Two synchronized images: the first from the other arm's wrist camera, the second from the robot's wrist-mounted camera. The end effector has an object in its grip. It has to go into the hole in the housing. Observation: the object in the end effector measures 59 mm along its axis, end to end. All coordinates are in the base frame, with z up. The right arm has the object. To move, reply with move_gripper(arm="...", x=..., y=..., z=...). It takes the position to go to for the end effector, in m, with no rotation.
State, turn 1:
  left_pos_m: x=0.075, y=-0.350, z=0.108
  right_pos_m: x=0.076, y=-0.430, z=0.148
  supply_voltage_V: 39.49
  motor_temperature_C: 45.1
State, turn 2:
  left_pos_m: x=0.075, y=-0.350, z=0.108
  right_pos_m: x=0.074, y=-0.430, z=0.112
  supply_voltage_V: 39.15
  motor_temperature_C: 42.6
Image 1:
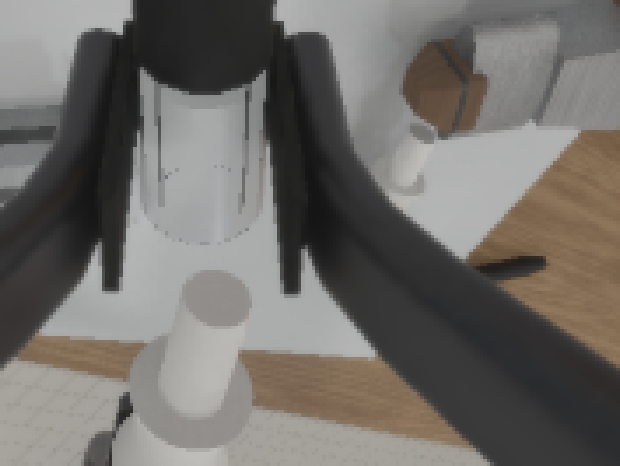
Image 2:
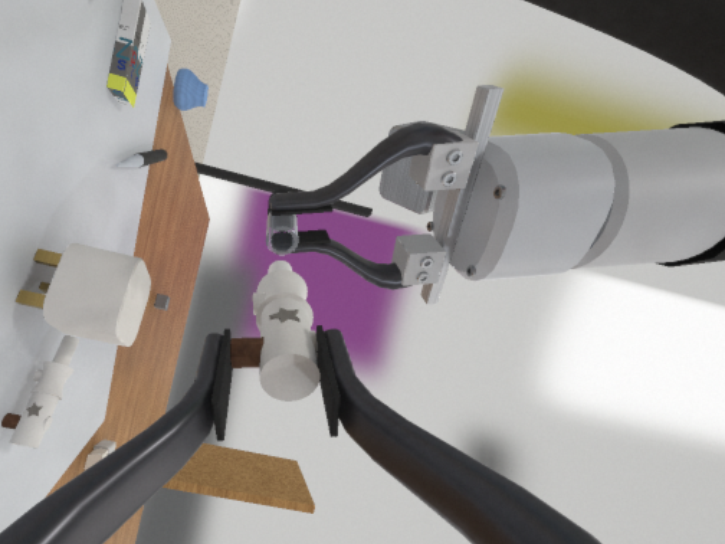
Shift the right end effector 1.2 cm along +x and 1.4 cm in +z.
move_gripper(arm="right", x=0.086, y=-0.430, z=0.126)
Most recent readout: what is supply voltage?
39.15 V
